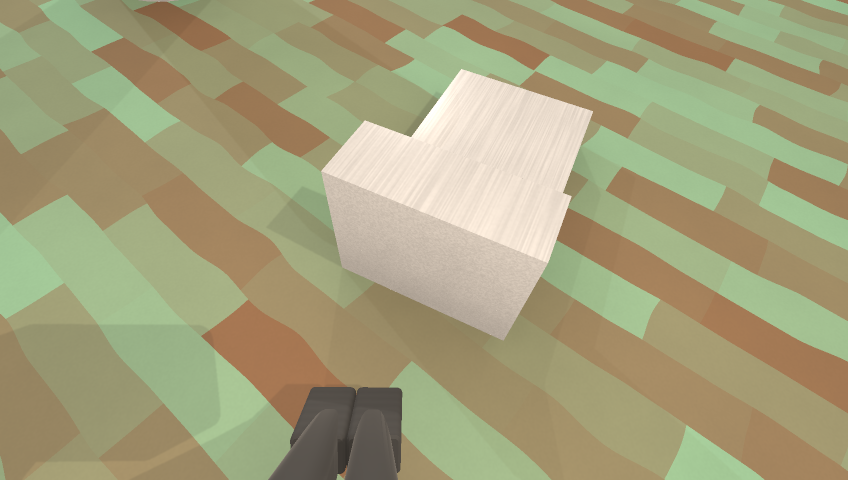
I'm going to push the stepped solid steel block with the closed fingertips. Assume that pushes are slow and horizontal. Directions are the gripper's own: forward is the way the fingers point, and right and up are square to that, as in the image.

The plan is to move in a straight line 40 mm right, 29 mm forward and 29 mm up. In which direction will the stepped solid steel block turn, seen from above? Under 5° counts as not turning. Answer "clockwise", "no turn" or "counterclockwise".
counterclockwise

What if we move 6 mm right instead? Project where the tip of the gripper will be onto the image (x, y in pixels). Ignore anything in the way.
(381, 403)

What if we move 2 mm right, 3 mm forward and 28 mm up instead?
(368, 278)

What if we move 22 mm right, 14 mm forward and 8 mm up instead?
(449, 343)

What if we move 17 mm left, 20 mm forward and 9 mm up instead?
(300, 329)
